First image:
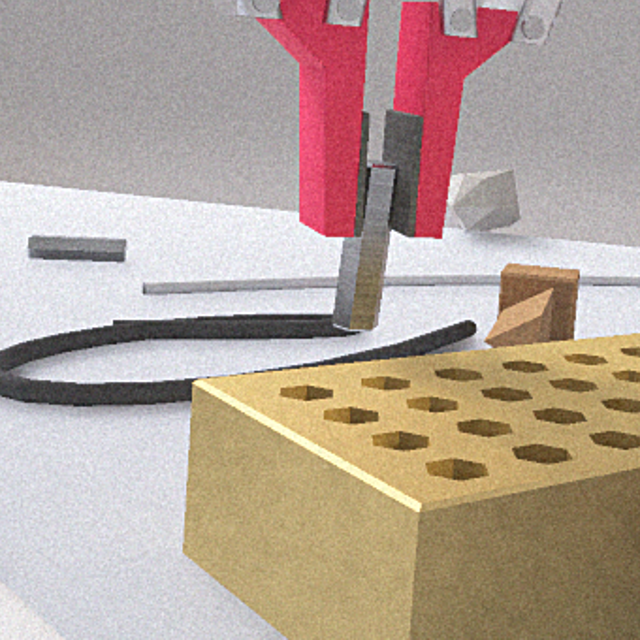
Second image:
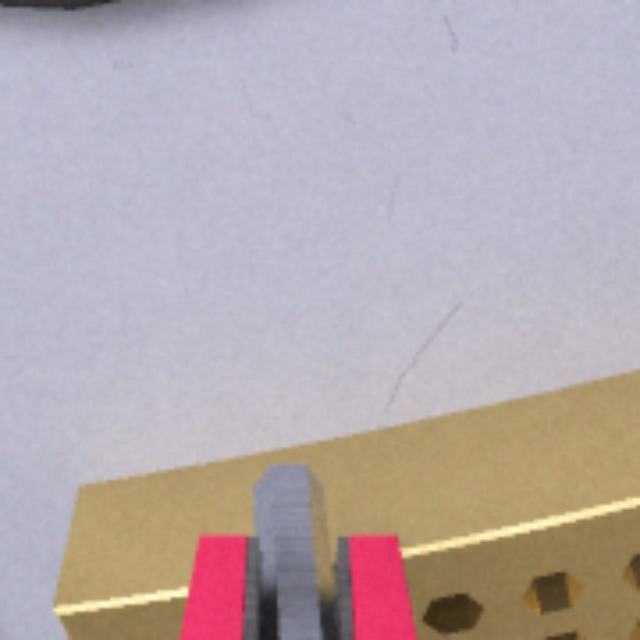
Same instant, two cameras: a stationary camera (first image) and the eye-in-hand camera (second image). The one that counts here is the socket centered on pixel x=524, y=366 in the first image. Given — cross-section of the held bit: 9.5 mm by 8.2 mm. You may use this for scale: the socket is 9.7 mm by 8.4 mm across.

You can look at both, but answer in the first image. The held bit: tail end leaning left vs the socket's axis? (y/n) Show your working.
Tip at (354, 327)
30 mm back along its center line: (375, 178)
If it were straight, that would be at (365, 177)
The difference has a component of 9.9 px right
At about 5.16 px/mm, that's 9.9 / 5.16 = 1.9 mm
Its tail end leans asin(1.9 / 30) = 4° that way, so its tip points left
Final answer: no
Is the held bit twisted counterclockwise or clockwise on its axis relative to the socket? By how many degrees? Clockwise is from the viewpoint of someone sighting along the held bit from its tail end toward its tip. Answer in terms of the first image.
14 degrees clockwise
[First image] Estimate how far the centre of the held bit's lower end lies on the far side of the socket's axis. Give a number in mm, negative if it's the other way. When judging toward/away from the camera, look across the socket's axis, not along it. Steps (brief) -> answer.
The first image: tip at (354, 327), socket at (524, 366)
The second image: tip at (288, 483), socket at (453, 614)
Let g be the gap along the axis, d the offset away from the first image's camera, and s the offset to the right in the first image
s ≈ -33.2 mm
In the first image it looks 5.0 mm out along the axis: 0.97 g + 0.24 d + 0.02 s = 5.0
In the second image it looks -20.5 mm out along the axis: 0.73 g - 0.58 d + 0.35 s = -20.5
Solving: g = 1.6 mm, d = 17.3 mm
Final answer: 17.3
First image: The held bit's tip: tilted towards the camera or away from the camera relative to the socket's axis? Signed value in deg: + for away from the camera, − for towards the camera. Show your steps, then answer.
If it were straight, the held bit would be seen about 77° from end-on
It's seen about 76° from end-on
Its tail end leans 77 - 76 = 1° towards the camera, so its tip points away from the camera
Final answer: 1
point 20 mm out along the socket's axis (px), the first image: (534, 261)
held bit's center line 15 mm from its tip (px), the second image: (293, 563)
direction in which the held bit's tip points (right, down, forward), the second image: [-0.05, -0.45, 0.89]
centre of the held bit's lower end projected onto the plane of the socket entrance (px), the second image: (288, 476)
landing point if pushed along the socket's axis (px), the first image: (354, 334)
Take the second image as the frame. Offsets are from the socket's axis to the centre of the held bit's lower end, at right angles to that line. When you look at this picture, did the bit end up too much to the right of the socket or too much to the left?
left
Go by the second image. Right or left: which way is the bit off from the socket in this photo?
It's off to the left.
